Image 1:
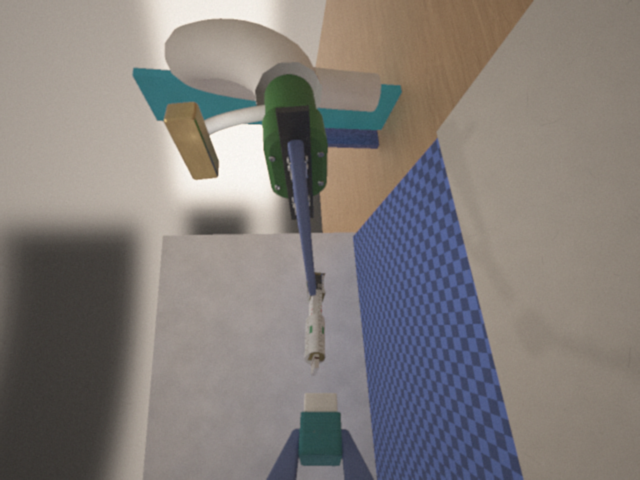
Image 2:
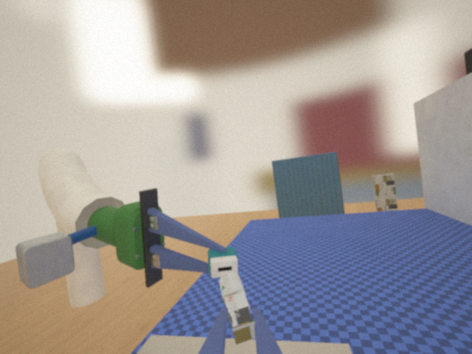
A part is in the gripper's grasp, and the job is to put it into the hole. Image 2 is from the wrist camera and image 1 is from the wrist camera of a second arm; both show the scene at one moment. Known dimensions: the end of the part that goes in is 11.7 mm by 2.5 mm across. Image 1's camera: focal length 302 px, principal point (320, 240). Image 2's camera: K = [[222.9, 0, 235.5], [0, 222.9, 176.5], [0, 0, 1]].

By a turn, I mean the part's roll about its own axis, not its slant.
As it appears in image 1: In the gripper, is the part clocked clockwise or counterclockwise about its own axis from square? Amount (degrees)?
11 degrees clockwise
